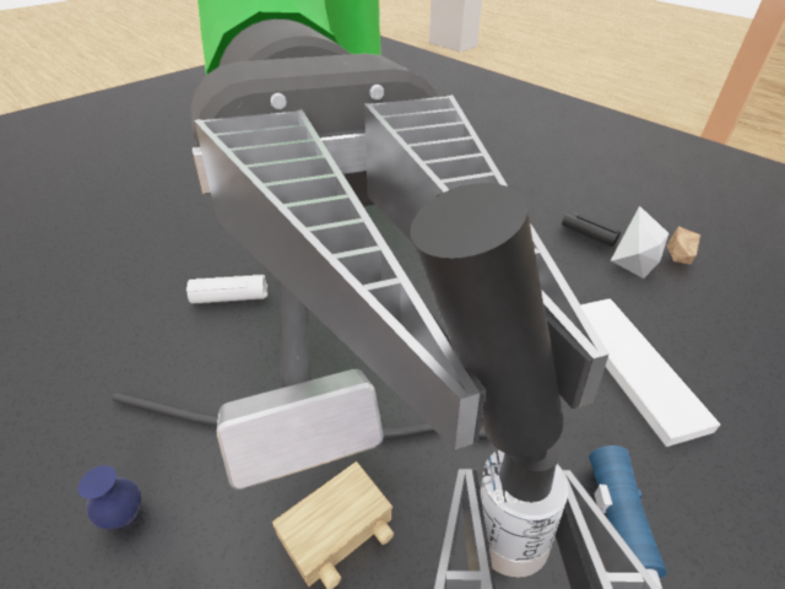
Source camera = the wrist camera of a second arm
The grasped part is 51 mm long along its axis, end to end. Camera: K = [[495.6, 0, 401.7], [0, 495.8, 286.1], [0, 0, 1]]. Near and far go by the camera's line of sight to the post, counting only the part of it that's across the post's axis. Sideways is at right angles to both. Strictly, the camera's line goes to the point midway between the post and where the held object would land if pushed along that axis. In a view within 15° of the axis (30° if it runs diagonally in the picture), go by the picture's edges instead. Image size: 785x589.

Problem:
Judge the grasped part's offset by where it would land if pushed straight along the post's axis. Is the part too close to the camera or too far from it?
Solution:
Too close
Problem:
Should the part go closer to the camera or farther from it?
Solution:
Farther
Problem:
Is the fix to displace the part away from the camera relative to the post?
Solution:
Yes
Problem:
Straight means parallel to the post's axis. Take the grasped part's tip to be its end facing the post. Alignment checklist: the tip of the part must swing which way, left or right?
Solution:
left
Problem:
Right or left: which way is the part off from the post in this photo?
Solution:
It's off to the left.
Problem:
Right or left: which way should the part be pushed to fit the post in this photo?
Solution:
It should be pushed to the right.
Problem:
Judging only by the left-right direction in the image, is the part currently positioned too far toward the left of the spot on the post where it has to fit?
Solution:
Yes
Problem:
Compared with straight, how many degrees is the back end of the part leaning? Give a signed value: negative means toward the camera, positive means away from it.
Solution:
-14°
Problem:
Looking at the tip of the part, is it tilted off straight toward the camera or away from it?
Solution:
Away
